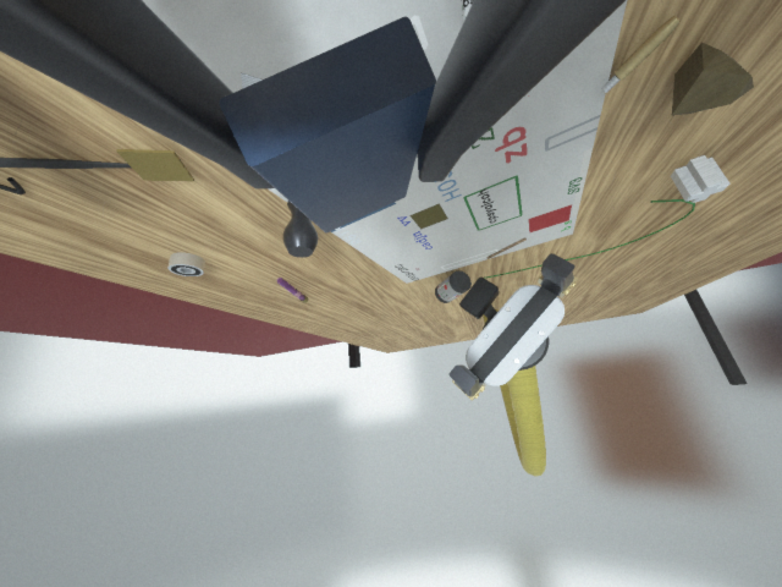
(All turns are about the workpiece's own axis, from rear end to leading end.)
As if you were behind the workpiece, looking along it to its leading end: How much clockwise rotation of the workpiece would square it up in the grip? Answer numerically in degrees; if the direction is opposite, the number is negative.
22

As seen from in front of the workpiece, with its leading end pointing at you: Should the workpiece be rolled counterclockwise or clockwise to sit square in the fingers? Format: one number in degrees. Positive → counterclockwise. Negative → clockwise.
22

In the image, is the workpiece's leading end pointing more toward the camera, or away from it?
away

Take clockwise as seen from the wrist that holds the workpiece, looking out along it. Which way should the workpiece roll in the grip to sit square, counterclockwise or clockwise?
clockwise

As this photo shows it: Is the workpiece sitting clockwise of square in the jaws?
no
